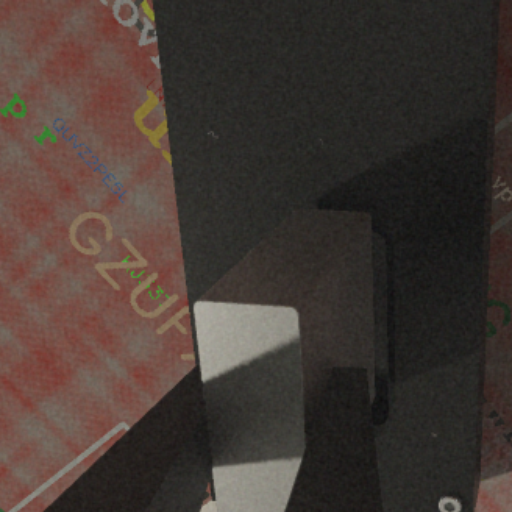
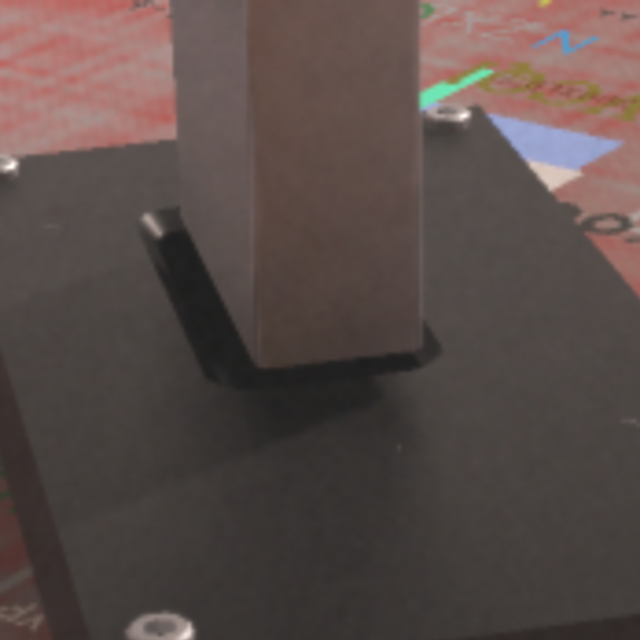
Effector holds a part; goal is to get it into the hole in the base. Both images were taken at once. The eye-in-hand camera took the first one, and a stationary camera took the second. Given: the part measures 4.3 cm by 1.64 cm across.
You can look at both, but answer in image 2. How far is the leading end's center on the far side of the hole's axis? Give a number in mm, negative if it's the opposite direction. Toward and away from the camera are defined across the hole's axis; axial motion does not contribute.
-8
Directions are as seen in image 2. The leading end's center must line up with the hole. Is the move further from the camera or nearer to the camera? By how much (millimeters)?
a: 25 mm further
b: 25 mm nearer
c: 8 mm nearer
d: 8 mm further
d
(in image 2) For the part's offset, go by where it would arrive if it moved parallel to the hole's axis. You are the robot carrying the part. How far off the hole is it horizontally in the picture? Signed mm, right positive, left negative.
+1 mm
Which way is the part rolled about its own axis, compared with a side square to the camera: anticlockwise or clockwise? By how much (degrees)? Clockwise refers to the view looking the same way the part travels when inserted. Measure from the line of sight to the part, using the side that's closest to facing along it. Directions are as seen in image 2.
anticlockwise, 12 deg
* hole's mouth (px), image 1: [340, 334]
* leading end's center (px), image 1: [336, 308]
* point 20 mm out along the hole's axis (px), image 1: [317, 373]
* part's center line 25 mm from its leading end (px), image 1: [304, 356]
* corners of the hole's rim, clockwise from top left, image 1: [290, 229], [384, 235], [387, 430], [302, 423]
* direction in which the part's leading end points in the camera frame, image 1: [0.13, -0.44, 0.89]
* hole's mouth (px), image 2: [280, 283]
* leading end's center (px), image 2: [294, 277]
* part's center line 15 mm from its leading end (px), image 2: [290, 134]
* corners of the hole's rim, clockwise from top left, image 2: [149, 216], [325, 196], [429, 360], [229, 384]
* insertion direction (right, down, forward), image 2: [0.05, 0.82, 0.57]
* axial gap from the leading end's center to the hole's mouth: 4 mm
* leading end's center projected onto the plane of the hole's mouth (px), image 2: [295, 311]
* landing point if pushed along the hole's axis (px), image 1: [340, 302]
